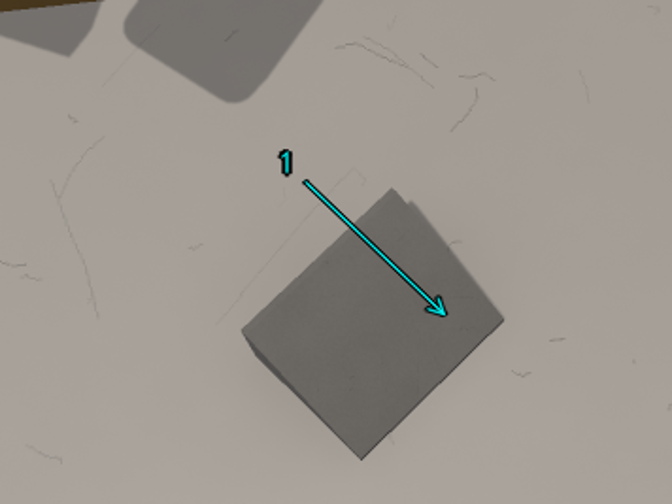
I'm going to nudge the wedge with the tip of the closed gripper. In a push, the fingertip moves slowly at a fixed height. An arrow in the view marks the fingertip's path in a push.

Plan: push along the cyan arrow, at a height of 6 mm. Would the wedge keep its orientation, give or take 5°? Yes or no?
No
